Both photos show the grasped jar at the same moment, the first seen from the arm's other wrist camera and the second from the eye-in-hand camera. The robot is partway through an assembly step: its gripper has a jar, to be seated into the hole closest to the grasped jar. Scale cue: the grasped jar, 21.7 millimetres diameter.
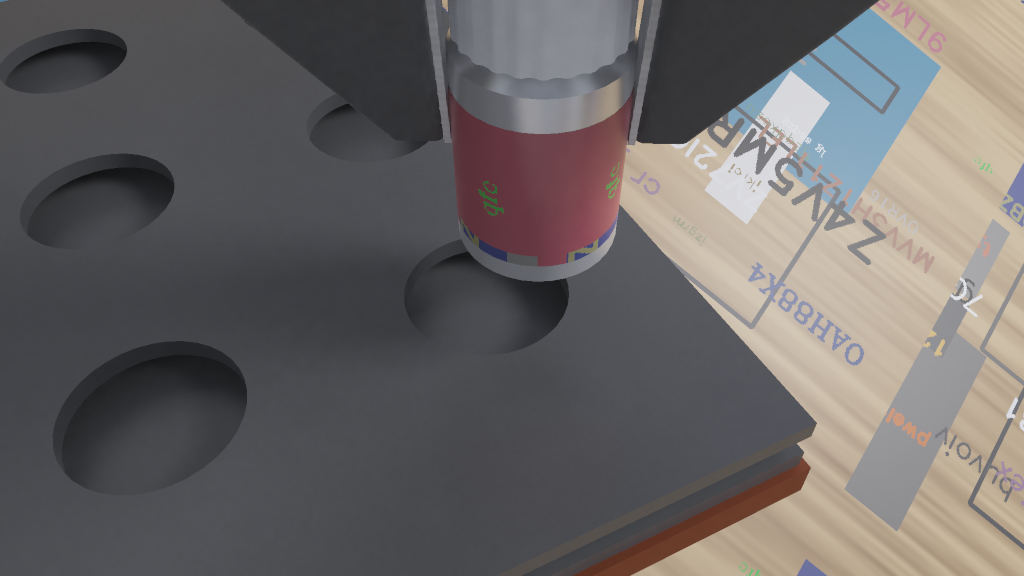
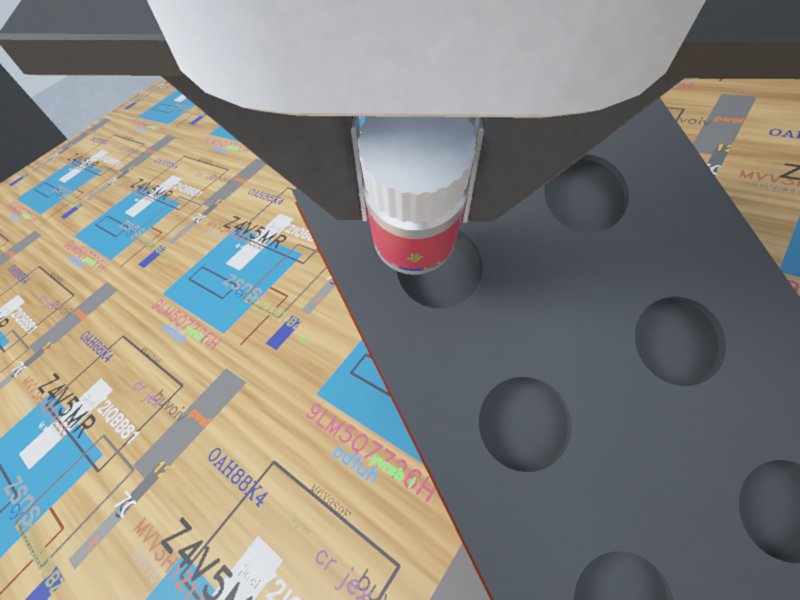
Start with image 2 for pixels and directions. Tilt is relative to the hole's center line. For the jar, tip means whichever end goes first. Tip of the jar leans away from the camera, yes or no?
No
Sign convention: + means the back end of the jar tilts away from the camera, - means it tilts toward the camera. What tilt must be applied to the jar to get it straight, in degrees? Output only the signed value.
-3
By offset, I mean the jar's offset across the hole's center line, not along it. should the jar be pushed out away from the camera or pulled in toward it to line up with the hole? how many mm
pulled in toward the camera, 2.5 mm
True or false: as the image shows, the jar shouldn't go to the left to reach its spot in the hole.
True
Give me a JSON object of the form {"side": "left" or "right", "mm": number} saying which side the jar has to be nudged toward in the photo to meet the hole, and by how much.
{"side": "right", "mm": 8.0}
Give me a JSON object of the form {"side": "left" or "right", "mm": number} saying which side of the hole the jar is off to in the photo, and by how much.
{"side": "left", "mm": 8.0}
